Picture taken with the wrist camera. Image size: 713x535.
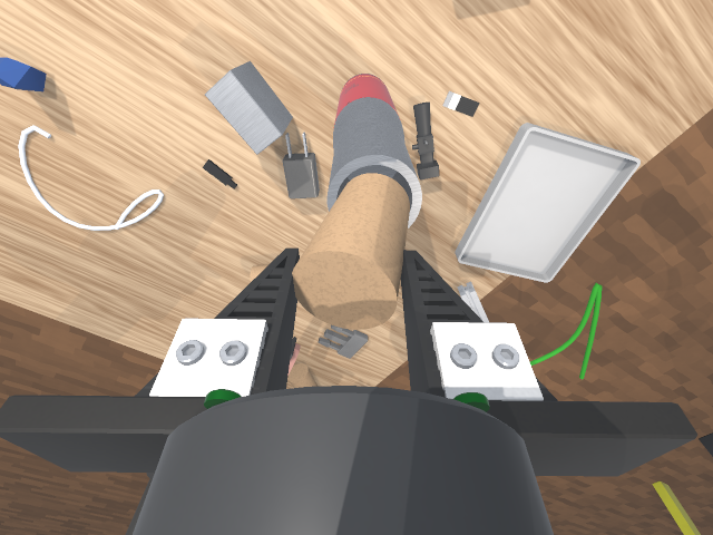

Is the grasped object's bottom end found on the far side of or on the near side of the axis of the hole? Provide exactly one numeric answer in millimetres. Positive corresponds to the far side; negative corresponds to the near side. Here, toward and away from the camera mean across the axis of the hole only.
-0.1
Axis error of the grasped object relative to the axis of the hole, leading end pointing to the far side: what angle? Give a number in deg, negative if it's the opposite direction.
-4
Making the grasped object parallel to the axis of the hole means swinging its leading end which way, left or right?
left
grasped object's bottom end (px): (374, 205)
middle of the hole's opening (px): (374, 202)
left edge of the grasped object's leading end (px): (341, 205)
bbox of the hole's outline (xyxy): [336, 165, 412, 234]
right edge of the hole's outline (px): (412, 197)
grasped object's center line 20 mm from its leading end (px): (362, 240)
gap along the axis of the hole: 3.1 mm
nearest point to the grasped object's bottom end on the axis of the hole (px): (374, 206)
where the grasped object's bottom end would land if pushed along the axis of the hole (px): (374, 201)
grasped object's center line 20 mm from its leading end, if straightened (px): (377, 236)
